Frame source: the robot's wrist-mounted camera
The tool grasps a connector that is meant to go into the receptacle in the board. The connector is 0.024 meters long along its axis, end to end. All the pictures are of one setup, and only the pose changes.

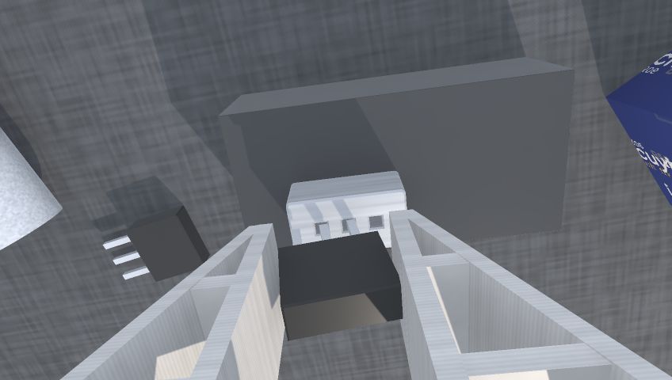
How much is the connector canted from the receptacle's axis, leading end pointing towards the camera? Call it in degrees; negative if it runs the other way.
1

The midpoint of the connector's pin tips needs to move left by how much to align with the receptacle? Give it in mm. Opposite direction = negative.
-5

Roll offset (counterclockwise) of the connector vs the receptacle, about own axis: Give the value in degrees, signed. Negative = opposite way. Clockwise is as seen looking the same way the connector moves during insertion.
-1

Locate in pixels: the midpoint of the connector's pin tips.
(323, 227)

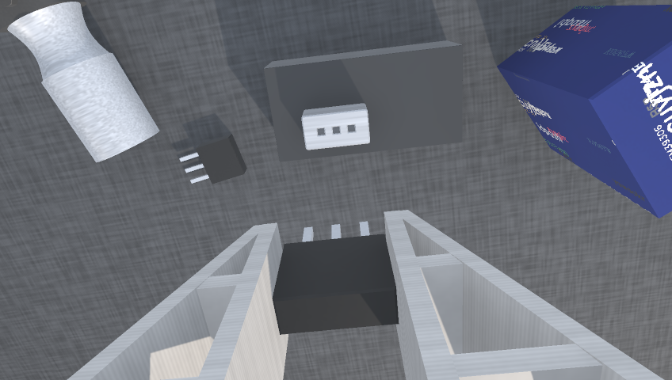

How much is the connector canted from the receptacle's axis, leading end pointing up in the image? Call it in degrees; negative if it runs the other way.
0

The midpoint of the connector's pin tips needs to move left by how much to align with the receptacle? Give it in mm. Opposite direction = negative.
0

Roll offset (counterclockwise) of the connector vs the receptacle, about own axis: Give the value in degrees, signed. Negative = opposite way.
0

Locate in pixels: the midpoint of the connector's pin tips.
(336, 228)

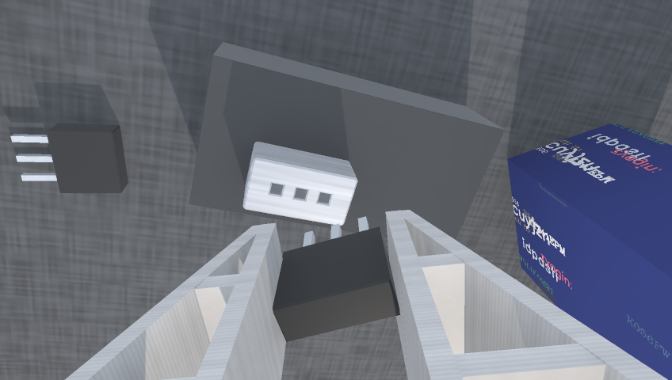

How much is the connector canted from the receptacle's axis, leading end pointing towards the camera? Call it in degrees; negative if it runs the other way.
-4

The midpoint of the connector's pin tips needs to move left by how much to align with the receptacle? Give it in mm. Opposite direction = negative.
5

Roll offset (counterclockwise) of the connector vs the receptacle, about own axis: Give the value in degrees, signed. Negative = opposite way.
32

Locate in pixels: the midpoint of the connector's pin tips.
(336, 228)

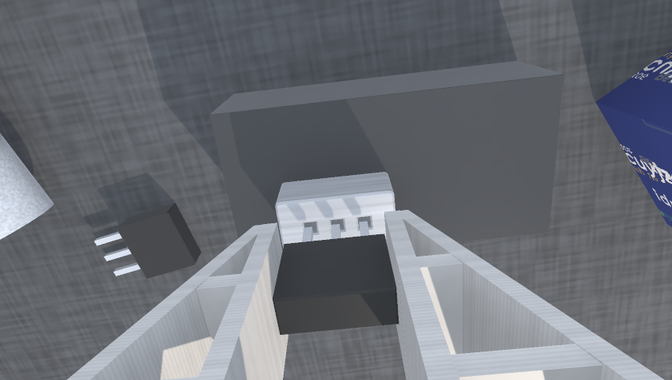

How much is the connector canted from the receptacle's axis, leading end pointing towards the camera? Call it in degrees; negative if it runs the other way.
0

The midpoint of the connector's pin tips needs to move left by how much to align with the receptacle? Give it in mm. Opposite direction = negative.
0

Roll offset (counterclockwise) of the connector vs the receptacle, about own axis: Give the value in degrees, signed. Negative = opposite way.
0

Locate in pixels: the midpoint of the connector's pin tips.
(335, 228)

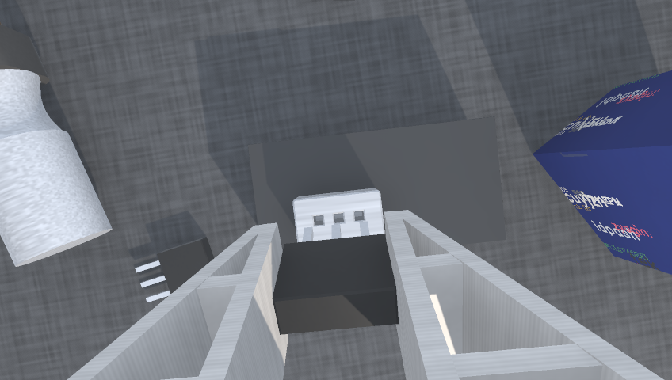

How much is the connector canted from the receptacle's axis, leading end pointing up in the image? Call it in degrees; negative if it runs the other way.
20

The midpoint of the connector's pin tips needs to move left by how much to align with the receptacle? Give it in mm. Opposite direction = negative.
-1

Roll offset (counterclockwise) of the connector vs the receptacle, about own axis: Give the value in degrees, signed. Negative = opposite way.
0

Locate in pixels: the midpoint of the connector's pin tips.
(336, 228)

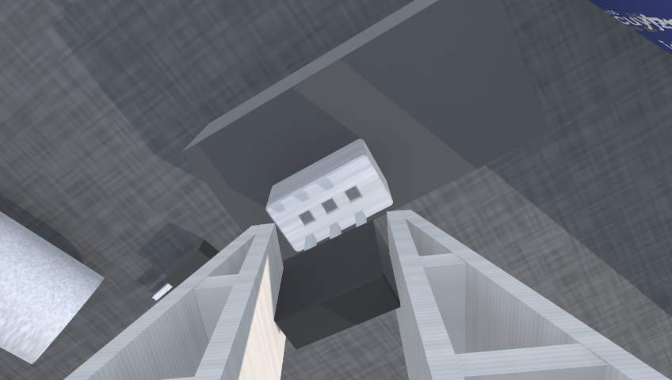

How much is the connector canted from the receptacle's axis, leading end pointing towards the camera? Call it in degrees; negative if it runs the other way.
0

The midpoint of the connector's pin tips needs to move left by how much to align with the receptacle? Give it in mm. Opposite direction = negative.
1

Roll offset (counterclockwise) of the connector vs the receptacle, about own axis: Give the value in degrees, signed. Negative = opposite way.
-2

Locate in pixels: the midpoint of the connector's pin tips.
(335, 226)

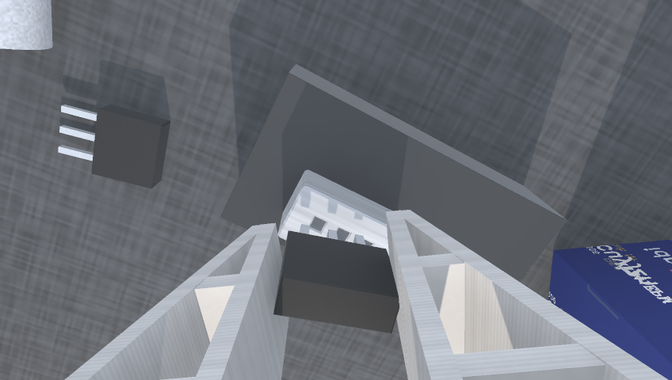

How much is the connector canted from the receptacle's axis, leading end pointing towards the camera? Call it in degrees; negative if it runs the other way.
-3

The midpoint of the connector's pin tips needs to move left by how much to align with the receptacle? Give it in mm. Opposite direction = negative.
-2

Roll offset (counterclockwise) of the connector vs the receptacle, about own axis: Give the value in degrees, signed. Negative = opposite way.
15

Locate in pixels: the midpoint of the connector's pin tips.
(331, 233)

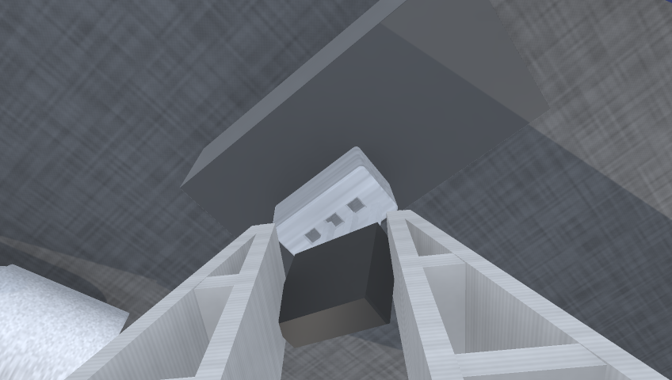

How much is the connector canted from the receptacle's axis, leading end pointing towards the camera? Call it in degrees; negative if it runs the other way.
7

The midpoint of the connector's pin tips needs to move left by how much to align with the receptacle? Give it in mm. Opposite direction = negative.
4

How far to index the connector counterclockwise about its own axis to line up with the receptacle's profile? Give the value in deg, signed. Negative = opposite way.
5

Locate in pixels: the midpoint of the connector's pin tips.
(353, 216)
